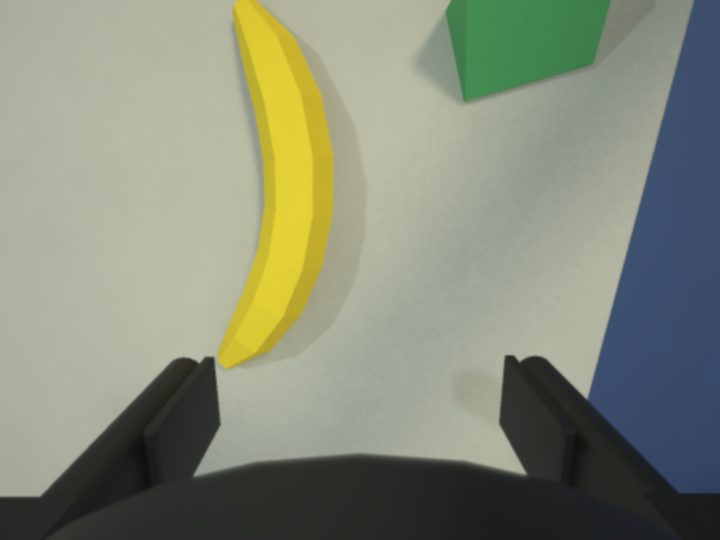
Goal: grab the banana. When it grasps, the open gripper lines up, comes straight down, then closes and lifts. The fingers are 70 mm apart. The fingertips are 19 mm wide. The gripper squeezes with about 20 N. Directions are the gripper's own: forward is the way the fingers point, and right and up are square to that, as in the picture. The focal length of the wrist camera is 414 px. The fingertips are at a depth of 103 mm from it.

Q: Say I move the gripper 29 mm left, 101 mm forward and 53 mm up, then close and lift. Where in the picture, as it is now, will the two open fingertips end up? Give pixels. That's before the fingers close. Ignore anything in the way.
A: (218, 169) and (372, 169)

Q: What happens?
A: It's held firmly, and lifts cleanly.
